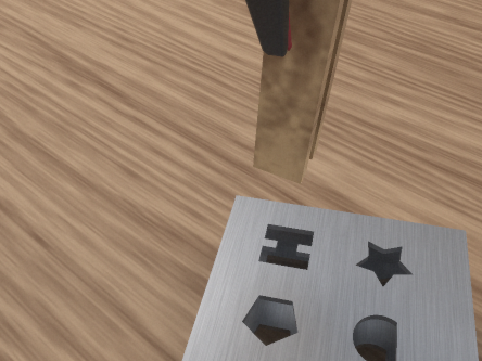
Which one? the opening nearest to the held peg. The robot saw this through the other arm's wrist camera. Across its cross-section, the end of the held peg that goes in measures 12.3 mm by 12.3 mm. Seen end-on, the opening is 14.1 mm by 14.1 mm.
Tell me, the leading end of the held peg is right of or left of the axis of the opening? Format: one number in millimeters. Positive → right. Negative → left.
-1.5
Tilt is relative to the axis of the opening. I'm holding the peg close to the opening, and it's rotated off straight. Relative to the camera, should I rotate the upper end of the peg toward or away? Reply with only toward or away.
away
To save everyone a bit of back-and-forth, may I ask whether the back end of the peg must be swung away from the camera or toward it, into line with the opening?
Away
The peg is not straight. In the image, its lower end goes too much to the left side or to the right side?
left
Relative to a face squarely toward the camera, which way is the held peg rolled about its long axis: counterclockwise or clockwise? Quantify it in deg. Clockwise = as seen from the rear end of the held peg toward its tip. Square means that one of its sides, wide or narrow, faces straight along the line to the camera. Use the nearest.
13.7° clockwise
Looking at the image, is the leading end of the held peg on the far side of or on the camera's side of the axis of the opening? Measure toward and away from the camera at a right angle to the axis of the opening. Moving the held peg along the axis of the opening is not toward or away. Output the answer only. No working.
far side
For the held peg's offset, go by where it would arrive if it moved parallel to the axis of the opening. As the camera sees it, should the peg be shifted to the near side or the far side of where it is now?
the near side
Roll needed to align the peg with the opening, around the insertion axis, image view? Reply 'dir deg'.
ccw 10.6
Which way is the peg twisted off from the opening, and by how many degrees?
Clockwise, 10.6°
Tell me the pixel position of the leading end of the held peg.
[285, 157]
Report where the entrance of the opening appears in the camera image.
[286, 246]
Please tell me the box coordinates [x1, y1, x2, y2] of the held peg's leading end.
[255, 133, 315, 184]
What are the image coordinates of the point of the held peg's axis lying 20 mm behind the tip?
[295, 98]
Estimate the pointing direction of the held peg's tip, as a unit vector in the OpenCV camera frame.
[-0.04, 0.62, 0.78]
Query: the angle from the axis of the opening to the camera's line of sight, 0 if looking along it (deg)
37.3
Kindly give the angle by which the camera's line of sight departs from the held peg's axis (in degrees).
41.0
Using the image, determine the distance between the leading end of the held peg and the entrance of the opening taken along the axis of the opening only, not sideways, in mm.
33.6
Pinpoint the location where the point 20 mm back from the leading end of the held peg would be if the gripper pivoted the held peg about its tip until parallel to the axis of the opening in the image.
[288, 91]
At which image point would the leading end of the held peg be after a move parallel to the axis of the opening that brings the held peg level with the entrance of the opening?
[281, 241]
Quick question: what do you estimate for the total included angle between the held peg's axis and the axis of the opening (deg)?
7.8
